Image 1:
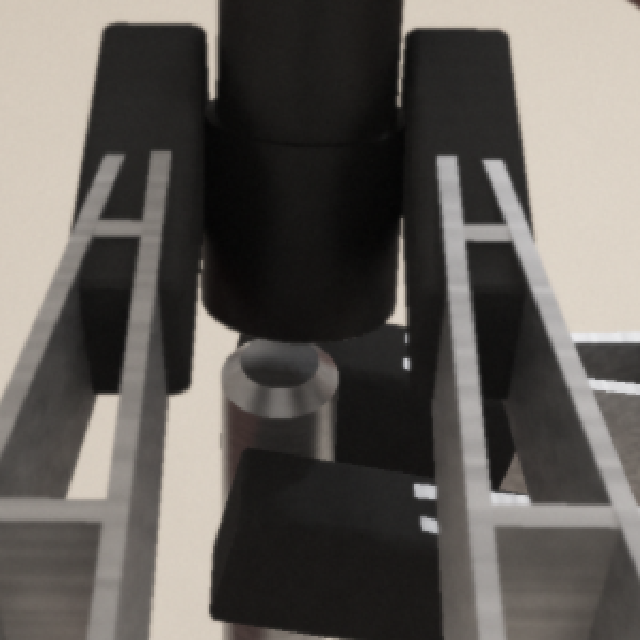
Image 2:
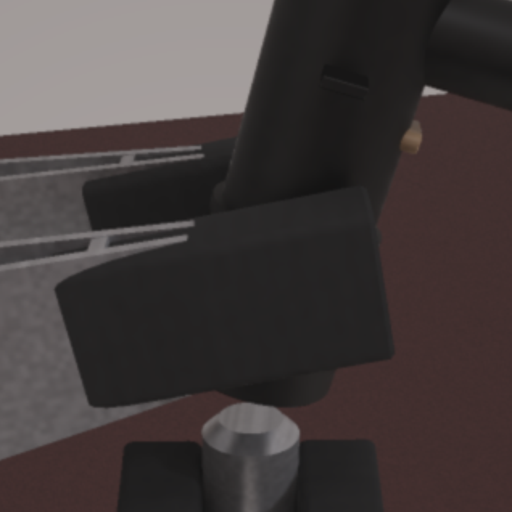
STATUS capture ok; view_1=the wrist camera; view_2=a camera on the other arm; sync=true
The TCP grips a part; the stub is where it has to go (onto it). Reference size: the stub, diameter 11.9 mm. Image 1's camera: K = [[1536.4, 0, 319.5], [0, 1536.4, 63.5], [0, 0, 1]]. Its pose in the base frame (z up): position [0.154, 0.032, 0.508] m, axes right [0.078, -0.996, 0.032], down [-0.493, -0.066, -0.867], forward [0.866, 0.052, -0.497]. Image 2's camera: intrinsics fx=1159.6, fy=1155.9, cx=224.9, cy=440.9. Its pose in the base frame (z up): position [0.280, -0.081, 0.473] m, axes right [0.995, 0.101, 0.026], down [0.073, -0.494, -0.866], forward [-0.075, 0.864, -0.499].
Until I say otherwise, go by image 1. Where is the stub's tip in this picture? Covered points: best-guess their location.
[279, 361]
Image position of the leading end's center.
[298, 300]
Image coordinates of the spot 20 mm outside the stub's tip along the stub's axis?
[283, 199]
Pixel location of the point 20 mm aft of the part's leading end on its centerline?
[306, 105]
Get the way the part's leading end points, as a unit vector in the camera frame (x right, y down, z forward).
[-0.04, 0.96, 0.29]
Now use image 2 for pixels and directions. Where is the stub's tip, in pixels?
[250, 417]
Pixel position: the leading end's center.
[251, 365]
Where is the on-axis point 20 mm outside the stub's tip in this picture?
[252, 262]
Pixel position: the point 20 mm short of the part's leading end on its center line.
[300, 206]
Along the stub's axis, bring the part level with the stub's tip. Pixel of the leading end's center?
[250, 424]
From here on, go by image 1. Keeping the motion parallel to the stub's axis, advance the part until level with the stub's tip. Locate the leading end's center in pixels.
[296, 361]
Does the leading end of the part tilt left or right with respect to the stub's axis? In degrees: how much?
1° left
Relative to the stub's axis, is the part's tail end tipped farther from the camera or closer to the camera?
farther
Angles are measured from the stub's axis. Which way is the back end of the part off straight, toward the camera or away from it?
Away from the camera, by 15°.
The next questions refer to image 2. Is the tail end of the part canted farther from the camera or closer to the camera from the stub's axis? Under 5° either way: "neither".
neither
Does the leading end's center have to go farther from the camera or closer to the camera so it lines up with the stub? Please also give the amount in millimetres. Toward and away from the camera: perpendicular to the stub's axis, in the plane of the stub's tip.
1.7 mm farther
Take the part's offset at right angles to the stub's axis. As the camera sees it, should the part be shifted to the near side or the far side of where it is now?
the far side
